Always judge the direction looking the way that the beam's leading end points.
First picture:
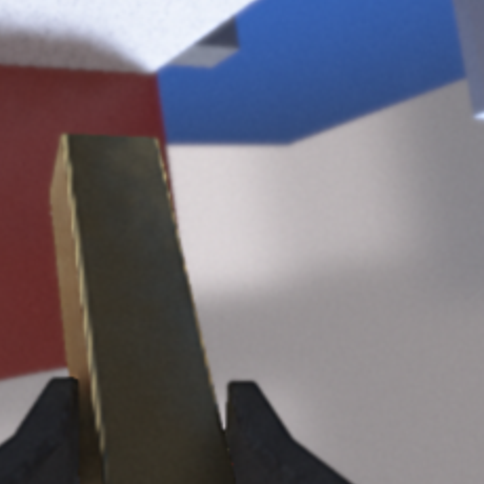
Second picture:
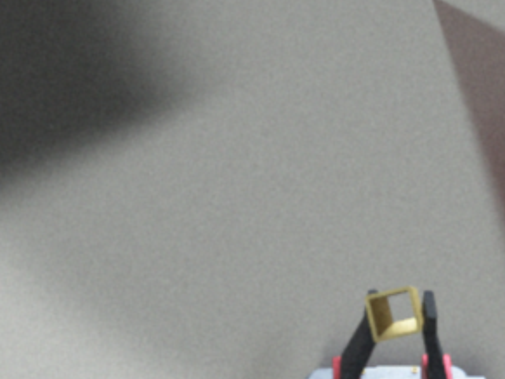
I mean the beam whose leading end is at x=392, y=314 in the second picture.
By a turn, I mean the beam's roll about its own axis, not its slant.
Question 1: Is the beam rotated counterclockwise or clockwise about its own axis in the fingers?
Clockwise
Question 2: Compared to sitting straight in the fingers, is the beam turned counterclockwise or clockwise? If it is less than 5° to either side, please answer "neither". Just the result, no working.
Clockwise
